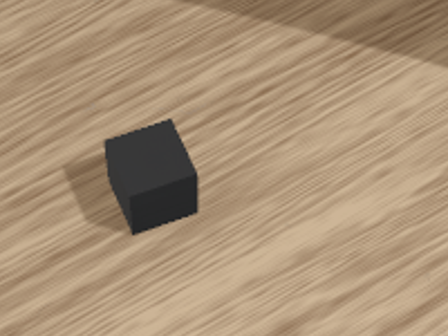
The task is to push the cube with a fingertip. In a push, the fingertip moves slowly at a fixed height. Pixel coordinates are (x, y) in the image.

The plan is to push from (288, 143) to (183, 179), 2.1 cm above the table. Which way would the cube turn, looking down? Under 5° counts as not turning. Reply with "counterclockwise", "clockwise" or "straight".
clockwise
